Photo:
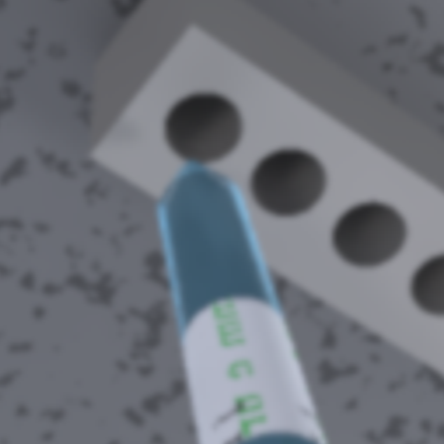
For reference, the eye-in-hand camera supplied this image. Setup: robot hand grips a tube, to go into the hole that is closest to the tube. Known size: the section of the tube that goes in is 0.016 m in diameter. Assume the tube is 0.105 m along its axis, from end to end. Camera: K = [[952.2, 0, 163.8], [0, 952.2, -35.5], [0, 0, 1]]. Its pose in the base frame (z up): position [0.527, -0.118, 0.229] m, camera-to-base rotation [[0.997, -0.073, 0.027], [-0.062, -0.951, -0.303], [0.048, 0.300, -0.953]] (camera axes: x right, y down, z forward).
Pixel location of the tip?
[190, 169]
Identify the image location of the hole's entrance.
[203, 128]
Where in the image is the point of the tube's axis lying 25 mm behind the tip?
[208, 240]
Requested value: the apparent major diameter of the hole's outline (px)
80
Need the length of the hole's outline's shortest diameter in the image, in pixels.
71
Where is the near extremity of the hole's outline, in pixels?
[197, 92]
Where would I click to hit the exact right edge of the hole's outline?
[242, 121]
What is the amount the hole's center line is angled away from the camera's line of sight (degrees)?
27.7
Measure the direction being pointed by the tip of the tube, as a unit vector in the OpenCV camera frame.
[-0.10, -0.30, 0.95]
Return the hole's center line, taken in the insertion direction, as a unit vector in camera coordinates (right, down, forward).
[-0.05, -0.30, 0.95]
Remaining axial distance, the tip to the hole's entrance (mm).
8.1 mm
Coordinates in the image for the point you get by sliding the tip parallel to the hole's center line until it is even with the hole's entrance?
[187, 150]
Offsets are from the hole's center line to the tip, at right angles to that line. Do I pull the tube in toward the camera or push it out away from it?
Pull it in toward the camera, 4.6 mm.
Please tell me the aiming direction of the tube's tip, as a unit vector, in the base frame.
[-0.06, 0.01, -1.00]
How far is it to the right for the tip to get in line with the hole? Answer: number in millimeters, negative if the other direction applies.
4.0
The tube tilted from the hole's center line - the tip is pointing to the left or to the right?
Left
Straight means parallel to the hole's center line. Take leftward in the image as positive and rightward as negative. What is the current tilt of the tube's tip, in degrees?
3.1°
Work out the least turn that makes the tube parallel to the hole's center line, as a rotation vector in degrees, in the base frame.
[0, -3, 0]
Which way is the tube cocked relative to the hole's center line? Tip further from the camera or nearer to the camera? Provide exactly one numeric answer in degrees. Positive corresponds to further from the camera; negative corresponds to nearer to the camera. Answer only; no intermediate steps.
-0.7
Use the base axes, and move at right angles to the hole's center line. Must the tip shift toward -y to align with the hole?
No
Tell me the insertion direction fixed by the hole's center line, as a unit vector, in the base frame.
[0.00, 0.00, -1.00]
